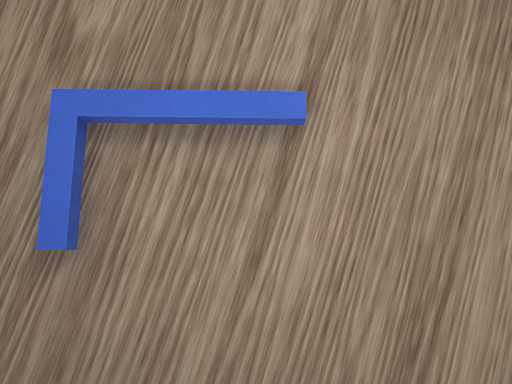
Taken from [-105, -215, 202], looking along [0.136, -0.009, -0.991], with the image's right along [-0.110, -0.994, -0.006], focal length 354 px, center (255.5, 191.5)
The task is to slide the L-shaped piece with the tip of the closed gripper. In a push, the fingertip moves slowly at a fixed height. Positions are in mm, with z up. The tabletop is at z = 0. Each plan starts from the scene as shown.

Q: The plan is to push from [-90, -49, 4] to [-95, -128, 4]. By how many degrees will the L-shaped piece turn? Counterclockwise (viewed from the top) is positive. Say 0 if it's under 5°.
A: 20

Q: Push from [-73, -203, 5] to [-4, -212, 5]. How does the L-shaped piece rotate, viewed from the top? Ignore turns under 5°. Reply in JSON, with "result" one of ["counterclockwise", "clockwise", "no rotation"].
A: {"result": "counterclockwise"}

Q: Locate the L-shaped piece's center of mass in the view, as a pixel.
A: [141, 132]

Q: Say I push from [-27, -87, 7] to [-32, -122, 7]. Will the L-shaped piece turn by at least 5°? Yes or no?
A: No

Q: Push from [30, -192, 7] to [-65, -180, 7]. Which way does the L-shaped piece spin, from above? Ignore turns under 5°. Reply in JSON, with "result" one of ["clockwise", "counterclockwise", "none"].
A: {"result": "clockwise"}

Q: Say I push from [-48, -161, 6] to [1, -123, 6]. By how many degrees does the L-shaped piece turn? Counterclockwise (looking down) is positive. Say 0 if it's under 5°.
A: -15
